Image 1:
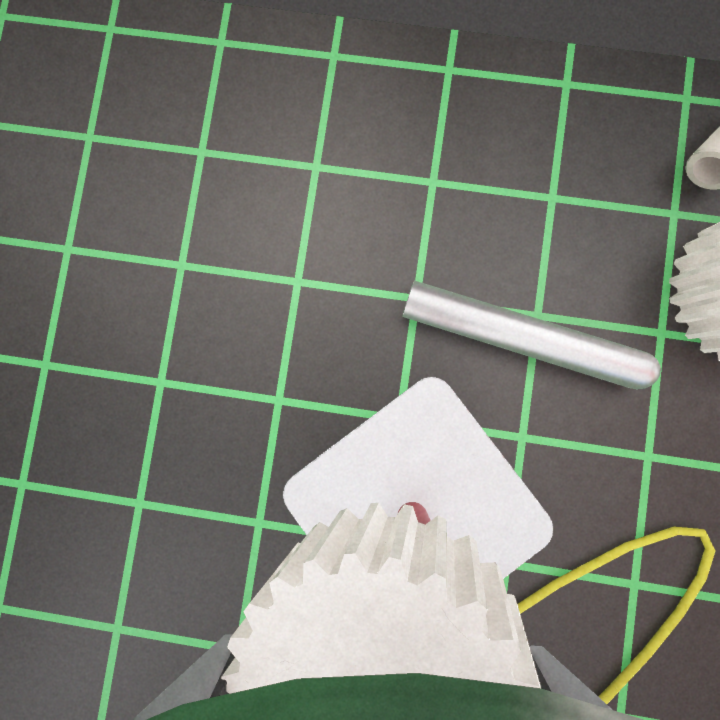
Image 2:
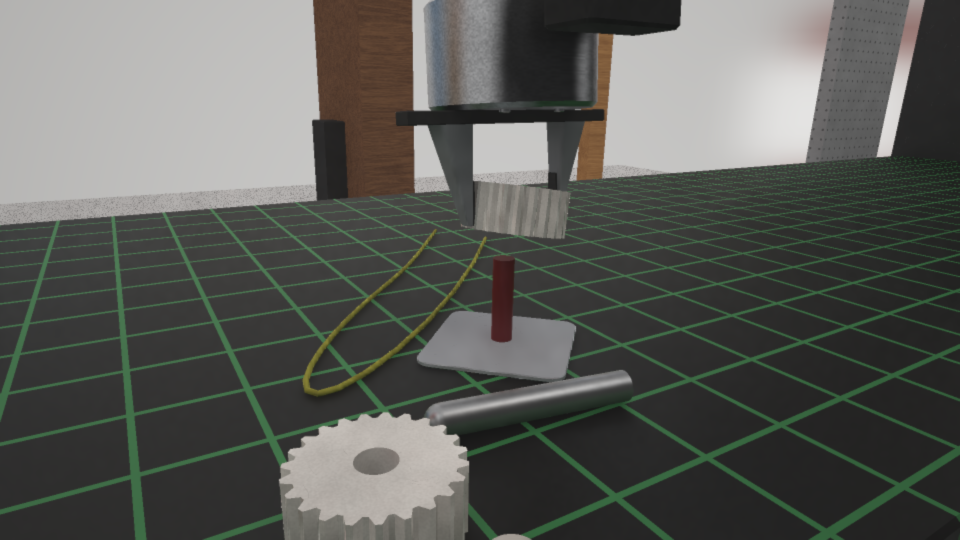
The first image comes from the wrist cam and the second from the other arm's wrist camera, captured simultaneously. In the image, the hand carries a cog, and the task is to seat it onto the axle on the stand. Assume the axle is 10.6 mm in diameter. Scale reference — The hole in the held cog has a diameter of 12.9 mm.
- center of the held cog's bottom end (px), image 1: (391, 626)

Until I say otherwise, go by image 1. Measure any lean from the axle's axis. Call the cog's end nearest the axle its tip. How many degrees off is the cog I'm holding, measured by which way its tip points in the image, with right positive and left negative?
11.2°

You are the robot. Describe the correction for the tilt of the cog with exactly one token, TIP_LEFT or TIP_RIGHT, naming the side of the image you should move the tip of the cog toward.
TIP_LEFT
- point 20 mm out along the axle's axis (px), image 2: (505, 217)

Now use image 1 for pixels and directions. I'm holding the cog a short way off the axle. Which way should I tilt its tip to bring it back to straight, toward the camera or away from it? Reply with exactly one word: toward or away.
away

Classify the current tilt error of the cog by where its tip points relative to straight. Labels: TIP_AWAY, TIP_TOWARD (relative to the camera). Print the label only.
TIP_TOWARD
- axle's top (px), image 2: (504, 258)
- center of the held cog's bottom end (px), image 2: (512, 231)
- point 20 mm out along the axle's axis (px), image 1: (446, 627)
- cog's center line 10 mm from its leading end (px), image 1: (384, 662)
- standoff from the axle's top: 10.6 mm
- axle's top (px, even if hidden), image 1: (430, 576)
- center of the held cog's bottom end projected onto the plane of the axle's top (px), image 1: (389, 599)
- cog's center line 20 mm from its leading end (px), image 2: (517, 191)

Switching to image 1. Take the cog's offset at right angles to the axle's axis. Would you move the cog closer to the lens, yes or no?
Yes
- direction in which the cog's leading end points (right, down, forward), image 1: [0.21, -0.01, 0.98]
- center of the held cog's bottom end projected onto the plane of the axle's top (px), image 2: (511, 252)
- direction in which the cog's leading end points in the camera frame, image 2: [-0.12, 0.99, 0.12]

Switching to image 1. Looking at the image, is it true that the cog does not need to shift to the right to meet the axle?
No

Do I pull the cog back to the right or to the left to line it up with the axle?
right

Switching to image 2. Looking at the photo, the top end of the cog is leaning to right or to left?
right

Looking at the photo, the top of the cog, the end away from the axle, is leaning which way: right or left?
right
